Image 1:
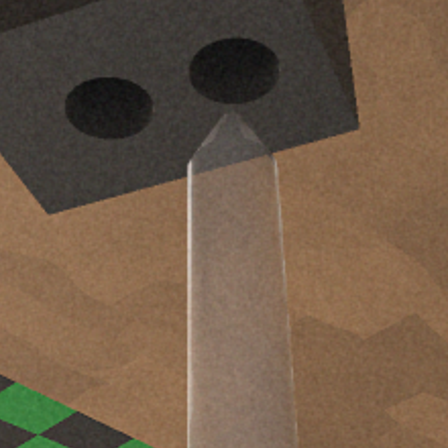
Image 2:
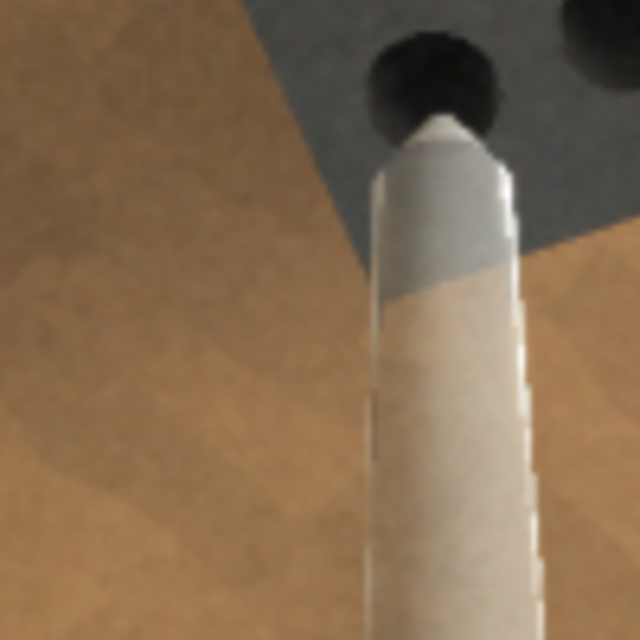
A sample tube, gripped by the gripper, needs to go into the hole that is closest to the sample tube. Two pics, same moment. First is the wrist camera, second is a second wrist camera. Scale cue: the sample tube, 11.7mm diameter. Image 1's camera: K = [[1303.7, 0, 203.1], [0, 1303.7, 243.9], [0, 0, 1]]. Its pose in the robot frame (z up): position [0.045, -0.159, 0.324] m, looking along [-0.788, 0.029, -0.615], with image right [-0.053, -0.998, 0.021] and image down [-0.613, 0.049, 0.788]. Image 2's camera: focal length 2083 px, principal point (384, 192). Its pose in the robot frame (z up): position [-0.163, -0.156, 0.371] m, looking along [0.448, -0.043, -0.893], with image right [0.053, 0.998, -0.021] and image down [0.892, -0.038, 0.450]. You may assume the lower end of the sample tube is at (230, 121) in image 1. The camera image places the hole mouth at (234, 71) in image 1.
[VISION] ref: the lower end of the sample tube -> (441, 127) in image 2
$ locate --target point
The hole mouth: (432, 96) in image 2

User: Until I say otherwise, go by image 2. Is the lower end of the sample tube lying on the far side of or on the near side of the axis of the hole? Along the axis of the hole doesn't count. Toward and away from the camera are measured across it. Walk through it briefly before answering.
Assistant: Image 2: tip at (441, 127), hole at (432, 96)
Image 1: tip at (230, 121), hole at (234, 71)
Let g be the gap along the axis, d the offset away from image 2's camera, and s the offset to the right in image 2
s ≈ 0.8 mm
In image 2 it looks 2.8 mm out along the axis: 0.41 g + 0.91 d = 2.8
In image 1 it looks 6.6 mm out along the axis: 0.7 g - 0.71 d - 0.03 s = 6.6
Solving: g = 8.6 mm, d = -0.8 mm
Final answer: near side
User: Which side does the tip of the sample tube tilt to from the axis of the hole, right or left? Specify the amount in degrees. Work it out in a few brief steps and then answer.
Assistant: Tip at (441, 127)
50 mm back along its center line: (451, 517)
If it were straight, that would be at (443, 438)
The difference has a component of 7.8 px right
At about 14.57 px/mm, that's 7.8 / 14.57 = 0.5 mm
Its tail end leans asin(0.5 / 50) = 1° that way, so its tip points left
Final answer: left, 1°
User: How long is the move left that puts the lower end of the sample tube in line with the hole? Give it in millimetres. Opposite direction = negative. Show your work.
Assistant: Tip at (441, 127), hole at (432, 96)
Gap along the axis ≈ 8.6 mm
Pushed straight in, it lands at (440, 88)
Its miss has a component of 8.6 px right
Scale that way ≈ 10.75 px/mm
Offset = 8.6 / 10.75 = 0.8 mm
Final answer: 0.8
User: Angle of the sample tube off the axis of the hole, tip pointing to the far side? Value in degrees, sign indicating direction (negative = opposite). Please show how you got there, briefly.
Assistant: Tip at (441, 127)
50 mm back along its center line: (451, 517)
If it were straight, that would be at (443, 438)
The difference has a component of 82.4 px to the far side
At about 12.11 px/mm, that's 82.4 / 12.11 = 6.8 mm
Its tail end leans asin(6.8 / 50) = 8° that way, so its tip points to the near side
Final answer: -8
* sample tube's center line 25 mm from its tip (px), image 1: (235, 250)
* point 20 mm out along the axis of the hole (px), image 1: (240, 180)
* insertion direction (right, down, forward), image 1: [-0.02, -0.79, 0.61]
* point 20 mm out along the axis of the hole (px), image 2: (432, 192)
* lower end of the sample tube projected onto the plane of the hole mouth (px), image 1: (228, 76)
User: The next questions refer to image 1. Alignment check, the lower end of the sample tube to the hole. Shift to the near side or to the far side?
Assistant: near side
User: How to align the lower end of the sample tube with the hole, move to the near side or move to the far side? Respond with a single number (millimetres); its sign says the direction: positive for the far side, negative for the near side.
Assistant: -0.8
